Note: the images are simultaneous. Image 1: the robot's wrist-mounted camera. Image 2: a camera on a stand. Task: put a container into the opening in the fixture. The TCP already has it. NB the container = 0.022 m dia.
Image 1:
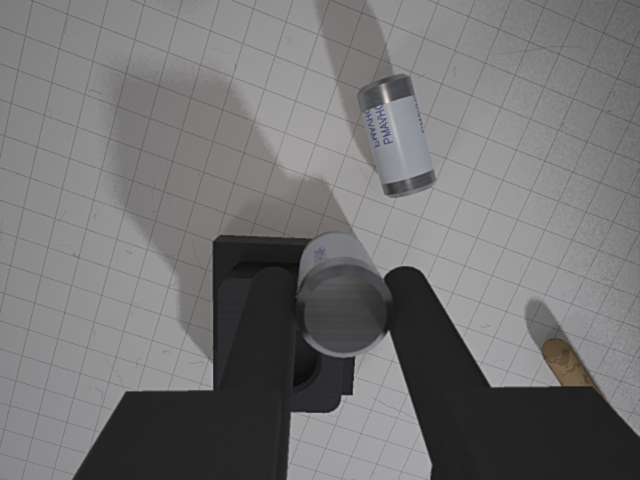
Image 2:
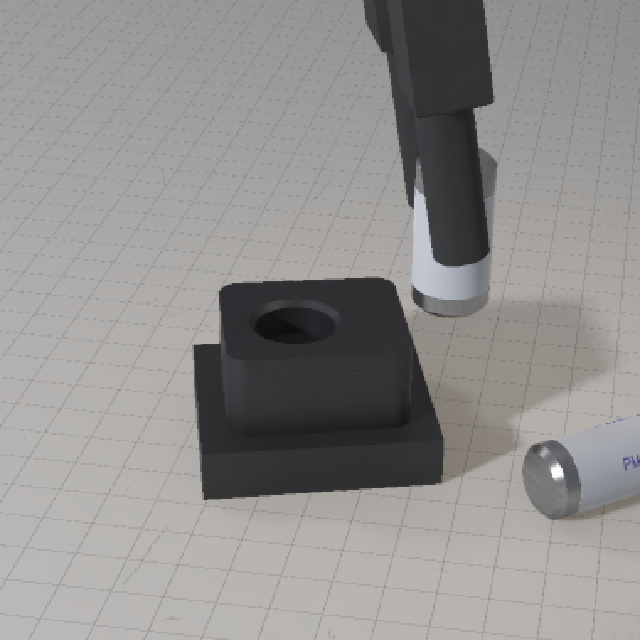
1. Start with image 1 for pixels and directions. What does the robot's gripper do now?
Move the container 16 mm left and 42 mm away from the camera. Then push it straight in.
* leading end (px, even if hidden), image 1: [334, 262]
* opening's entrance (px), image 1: [286, 362]
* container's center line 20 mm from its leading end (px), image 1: [338, 281]
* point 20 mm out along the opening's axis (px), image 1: [282, 392]
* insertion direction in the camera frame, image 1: [-0.02, -0.20, 0.98]
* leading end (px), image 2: [450, 302]
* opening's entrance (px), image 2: [295, 320]
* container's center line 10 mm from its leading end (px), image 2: [451, 271]
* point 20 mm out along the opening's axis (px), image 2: [295, 259]
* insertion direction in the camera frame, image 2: [-0.06, 0.89, 0.46]
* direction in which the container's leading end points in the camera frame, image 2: [-0.06, 0.89, 0.46]
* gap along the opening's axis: 12 mm
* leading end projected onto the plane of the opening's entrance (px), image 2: [448, 339]
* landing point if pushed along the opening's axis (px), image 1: [332, 254]
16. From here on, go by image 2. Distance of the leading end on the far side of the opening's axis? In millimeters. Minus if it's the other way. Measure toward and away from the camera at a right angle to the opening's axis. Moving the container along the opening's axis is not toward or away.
-9
